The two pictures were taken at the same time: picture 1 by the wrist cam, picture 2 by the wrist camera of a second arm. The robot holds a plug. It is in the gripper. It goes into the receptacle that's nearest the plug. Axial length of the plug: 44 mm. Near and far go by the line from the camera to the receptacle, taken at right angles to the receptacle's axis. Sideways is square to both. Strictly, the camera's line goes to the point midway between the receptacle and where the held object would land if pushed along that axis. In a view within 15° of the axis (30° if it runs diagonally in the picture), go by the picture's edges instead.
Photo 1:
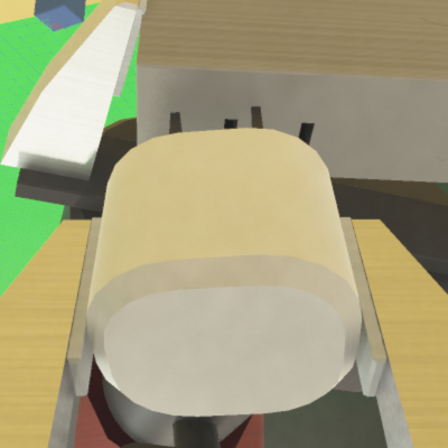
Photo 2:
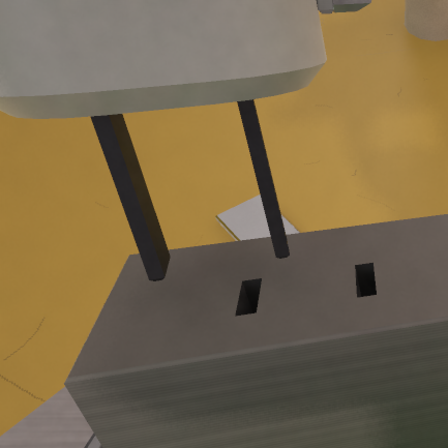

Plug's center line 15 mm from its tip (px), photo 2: x=184, y=126
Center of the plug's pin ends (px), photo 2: x=223, y=260
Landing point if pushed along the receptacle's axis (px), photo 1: x=216, y=113

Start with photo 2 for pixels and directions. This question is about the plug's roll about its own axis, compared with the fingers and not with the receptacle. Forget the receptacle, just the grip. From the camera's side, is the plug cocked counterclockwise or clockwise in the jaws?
counterclockwise
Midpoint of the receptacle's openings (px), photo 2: x=308, y=287

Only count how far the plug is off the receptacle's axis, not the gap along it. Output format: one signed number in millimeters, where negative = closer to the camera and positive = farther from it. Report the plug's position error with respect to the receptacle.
6

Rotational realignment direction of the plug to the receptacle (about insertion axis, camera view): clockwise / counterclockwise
clockwise

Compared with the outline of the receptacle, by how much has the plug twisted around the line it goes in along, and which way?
Anticlockwise, 8°.
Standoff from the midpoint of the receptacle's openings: 2 mm

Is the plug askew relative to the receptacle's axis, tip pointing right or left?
Left

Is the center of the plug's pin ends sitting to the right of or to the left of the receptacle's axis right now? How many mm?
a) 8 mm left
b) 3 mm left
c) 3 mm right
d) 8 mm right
a

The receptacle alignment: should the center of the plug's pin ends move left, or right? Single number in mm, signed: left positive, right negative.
-8

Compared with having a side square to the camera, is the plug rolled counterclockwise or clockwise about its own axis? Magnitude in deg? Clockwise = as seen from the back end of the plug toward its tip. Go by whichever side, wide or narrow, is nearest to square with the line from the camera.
6° clockwise
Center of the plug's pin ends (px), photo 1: x=216, y=124
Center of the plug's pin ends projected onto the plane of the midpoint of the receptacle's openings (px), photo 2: x=229, y=278
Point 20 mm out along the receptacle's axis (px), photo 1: x=274, y=231
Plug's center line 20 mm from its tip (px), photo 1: x=219, y=208
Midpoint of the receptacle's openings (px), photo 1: x=267, y=136
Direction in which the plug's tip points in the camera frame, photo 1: [0.01, -0.62, 0.78]
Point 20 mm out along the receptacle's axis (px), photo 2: x=262, y=113

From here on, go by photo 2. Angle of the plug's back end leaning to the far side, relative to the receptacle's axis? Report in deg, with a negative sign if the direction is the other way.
8
